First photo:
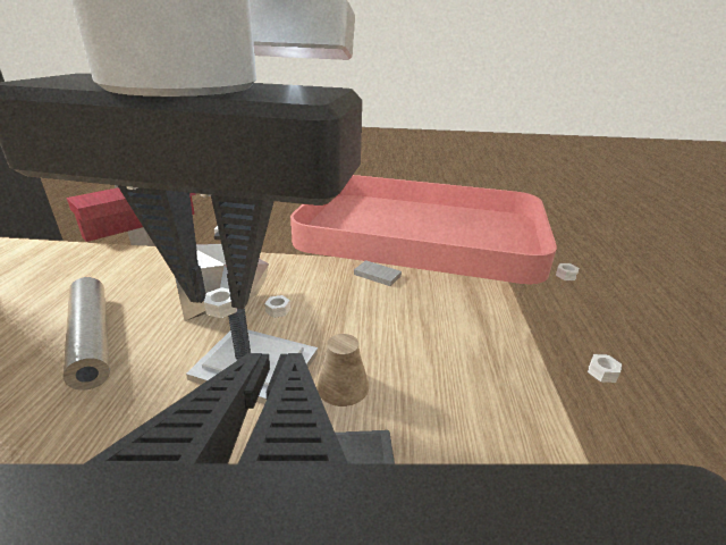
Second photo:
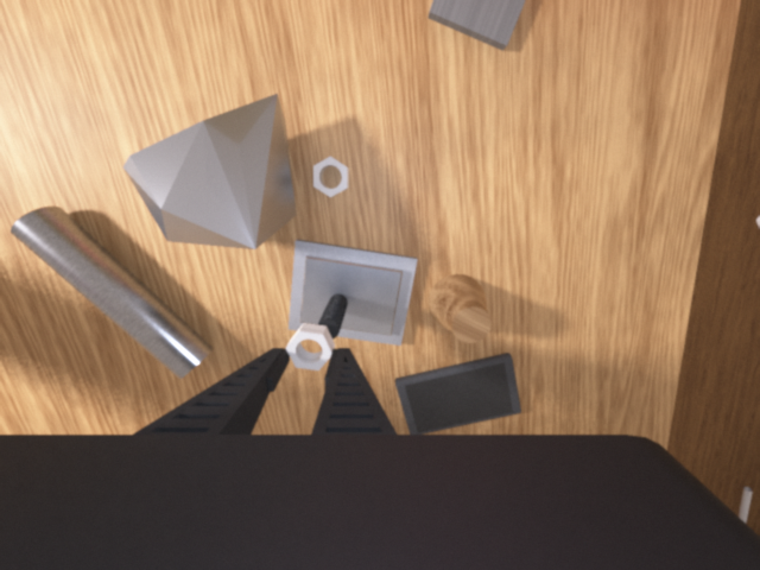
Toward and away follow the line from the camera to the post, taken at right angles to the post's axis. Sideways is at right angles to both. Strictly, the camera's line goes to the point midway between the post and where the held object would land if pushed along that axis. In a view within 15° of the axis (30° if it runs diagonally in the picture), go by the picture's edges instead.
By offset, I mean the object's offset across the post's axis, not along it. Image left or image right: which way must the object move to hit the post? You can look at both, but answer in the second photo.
Image right
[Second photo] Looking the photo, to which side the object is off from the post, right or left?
Left
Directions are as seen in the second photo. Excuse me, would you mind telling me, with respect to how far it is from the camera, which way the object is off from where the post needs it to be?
Too far from the camera
